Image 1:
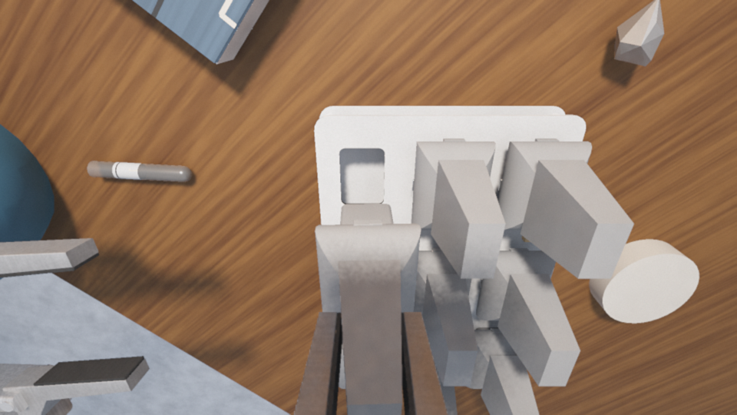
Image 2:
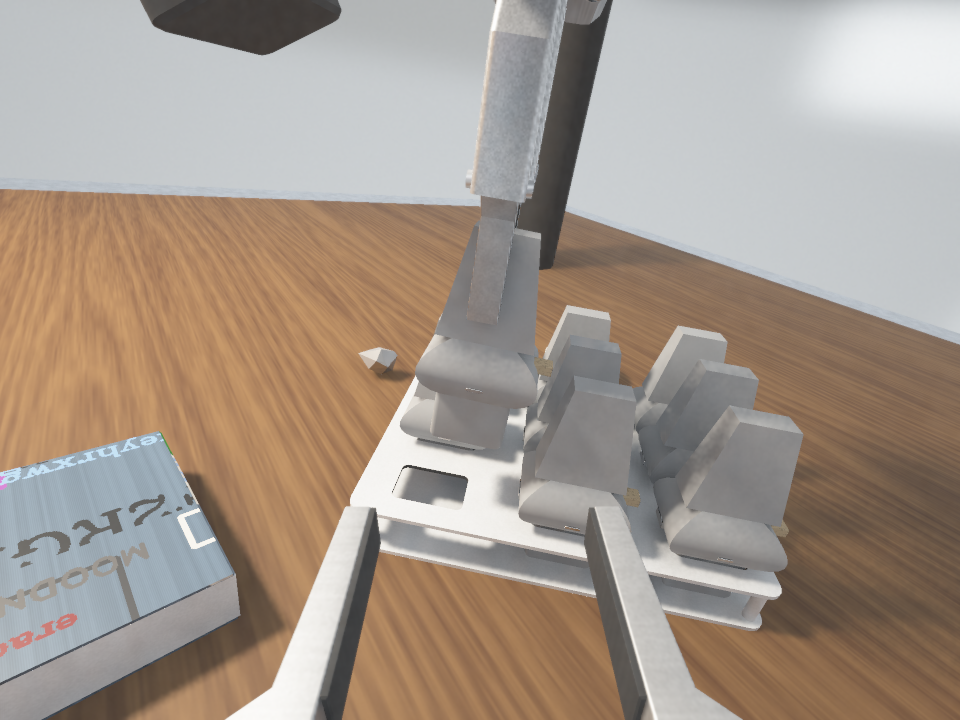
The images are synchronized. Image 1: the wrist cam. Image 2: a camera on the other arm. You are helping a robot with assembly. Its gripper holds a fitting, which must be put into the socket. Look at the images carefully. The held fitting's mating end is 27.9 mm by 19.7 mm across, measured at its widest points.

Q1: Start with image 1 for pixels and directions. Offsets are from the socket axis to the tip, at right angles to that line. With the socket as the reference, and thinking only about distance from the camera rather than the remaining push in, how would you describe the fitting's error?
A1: Further from the camera than the target

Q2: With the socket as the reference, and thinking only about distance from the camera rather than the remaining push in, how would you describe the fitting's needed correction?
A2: Closer to the camera

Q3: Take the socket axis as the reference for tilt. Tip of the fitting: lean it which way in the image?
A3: Right

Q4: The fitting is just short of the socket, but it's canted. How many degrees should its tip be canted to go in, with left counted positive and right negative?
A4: -2°

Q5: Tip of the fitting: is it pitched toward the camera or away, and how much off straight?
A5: Toward, 2°

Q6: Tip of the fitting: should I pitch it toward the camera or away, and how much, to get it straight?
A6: Away, 2°

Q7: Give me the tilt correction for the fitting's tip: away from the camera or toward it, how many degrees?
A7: Away from the camera, 2°

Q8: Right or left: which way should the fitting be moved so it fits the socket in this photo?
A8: left

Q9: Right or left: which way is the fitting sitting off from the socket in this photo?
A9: right
